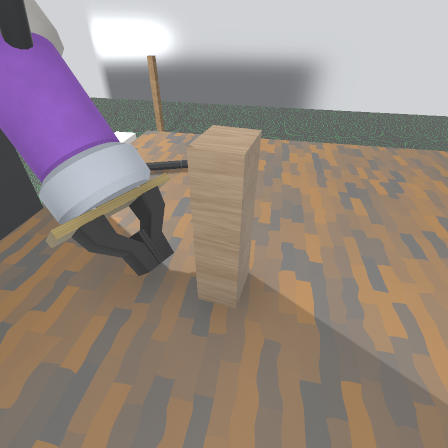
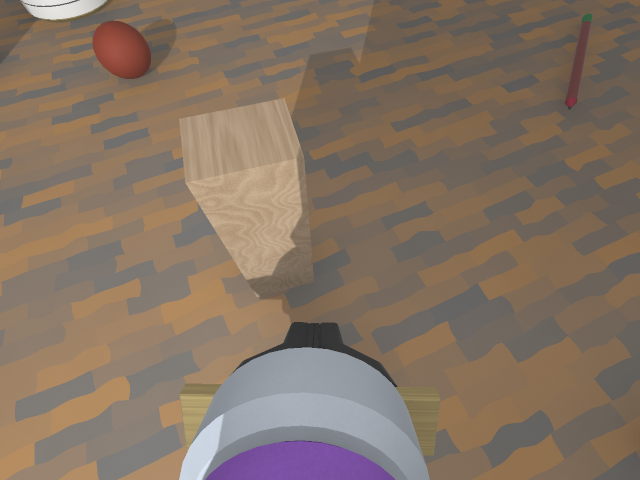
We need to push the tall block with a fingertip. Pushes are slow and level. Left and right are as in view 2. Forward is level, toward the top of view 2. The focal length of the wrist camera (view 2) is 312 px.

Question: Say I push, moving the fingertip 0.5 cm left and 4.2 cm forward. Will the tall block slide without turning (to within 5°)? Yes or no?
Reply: No

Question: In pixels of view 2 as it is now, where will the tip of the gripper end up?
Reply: [306, 264]

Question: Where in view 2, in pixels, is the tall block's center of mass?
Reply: [266, 224]

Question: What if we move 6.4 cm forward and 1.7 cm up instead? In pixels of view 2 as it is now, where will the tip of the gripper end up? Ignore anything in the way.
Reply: [314, 214]
